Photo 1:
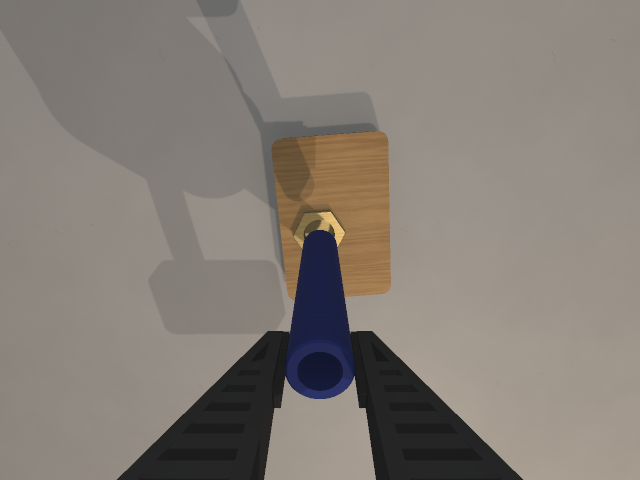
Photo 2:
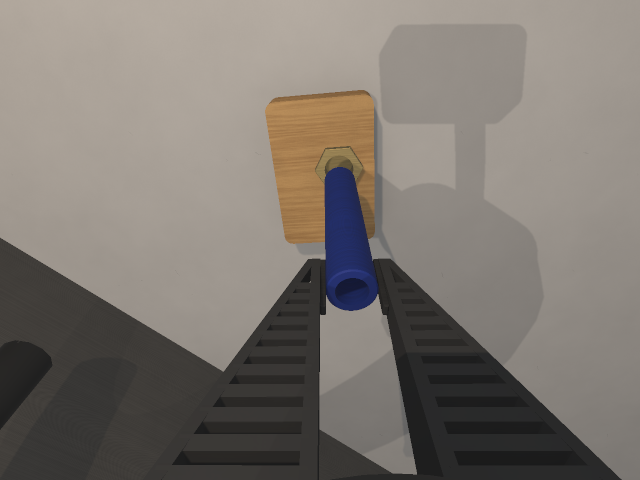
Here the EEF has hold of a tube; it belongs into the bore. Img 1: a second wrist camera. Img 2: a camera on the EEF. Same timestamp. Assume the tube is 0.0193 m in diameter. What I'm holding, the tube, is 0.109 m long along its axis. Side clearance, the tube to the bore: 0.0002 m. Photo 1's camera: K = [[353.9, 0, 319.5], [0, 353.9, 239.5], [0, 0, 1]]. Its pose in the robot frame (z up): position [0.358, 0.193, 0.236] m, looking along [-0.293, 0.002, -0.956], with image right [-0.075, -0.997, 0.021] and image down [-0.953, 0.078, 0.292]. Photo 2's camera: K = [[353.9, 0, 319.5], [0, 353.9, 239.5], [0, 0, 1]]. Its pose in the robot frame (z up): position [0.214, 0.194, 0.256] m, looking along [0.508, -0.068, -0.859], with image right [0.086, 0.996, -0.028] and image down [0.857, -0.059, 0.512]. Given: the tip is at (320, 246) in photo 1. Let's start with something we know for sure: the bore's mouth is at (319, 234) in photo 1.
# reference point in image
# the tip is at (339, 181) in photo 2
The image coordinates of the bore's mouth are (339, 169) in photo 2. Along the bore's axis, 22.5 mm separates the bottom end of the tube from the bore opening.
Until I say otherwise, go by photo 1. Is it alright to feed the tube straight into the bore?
Yes. It's lined up and straight, so slide it straight in.

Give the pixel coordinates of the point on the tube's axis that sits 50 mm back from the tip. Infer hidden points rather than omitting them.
(320, 282)

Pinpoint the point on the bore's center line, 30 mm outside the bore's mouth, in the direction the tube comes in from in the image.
(320, 250)

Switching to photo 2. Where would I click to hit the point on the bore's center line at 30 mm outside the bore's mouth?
(339, 186)

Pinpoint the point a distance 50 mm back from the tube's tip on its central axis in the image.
(343, 217)

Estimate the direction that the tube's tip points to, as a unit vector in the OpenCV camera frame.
[0.01, -0.51, 0.86]

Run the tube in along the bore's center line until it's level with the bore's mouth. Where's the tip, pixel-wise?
(339, 169)

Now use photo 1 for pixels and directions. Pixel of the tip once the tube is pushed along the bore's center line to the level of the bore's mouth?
(319, 235)

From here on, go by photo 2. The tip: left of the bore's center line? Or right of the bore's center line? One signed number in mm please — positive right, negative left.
0
